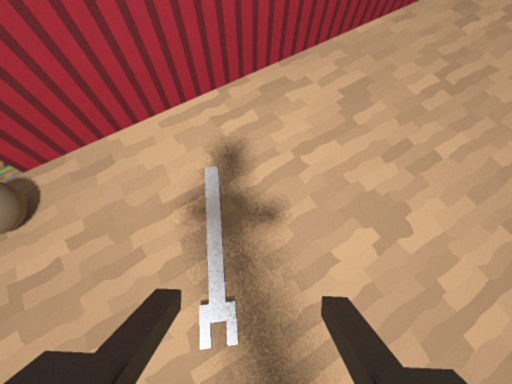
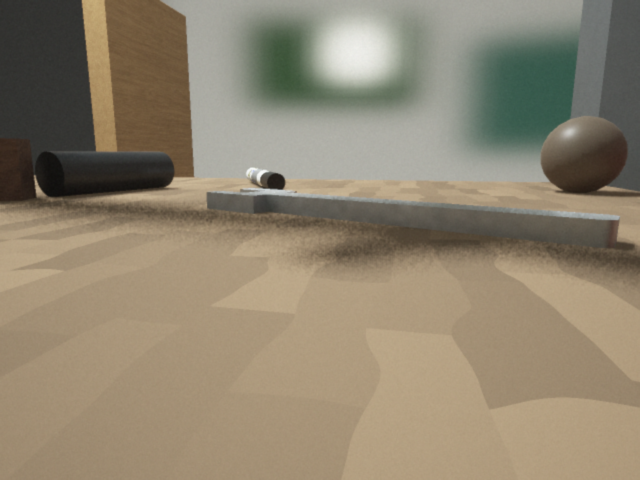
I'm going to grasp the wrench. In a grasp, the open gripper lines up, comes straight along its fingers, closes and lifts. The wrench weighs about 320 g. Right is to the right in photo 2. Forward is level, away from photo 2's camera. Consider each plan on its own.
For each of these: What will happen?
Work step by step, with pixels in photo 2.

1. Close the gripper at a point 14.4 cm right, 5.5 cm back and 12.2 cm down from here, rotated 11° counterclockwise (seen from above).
Open fingertips: [572, 108] and [587, 120]
Their height above the table: 4.7 cm
Way in: clear.
Between the pads: nothing. They close 3.9 cm short of it.
Answer: The fingers miss it, and close on air.

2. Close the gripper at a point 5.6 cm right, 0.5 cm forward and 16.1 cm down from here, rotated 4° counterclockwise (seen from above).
Open fingertips: [295, 207] and [373, 197]
Their height above the table: 0.8 cm
Way in: clear.
The fingers overlap it by 0.5 cm from their tips.
Width at the pads: 1.7 cm
Once gripped, the pads press on it about 5° from head-on.
Weight: about 320 g
Center of mass: [355, 208]
The pads can hold that.
Answer: It's held firmly, and lifts cleanly.

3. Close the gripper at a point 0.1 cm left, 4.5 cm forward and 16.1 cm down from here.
Open fingertips: [196, 197] and [283, 190]
Their height above the table: 0.8 cm
Way in: clear.
The fingers overlap it by 0.4 cm from their tips.
Width at the pads: 3.8 cm
Once gripped, the pads press on it about 15° from head-on.
Weight: about 320 g
Center of mass: [355, 208]
That's more twist than the pads can resist.
Answer: It swings in the fingers, since they grip too far from its center of mass.

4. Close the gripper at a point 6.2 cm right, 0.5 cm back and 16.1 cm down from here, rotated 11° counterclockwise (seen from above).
Open fingertips: [313, 211] and [379, 198]
Their height above the table: 0.8 cm
Way in: clear.
The fingers overlap it by 0.5 cm from their tips.
Width at the pads: 1.7 cm
Once gripped, the pads press on it head-on.
Weight: about 320 g
Center of mass: [355, 208]
The pads can hold that.
Answer: It's held firmly, and lifts cleanly.

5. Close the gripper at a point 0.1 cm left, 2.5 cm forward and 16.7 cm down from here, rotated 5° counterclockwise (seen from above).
Open fingertips: [188, 214] and [278, 203]
Their height above the table: 0.2 cm
Way in: a finger hits the wrench at [273, 189].
Answer: A finger hits the wrench on the way in.
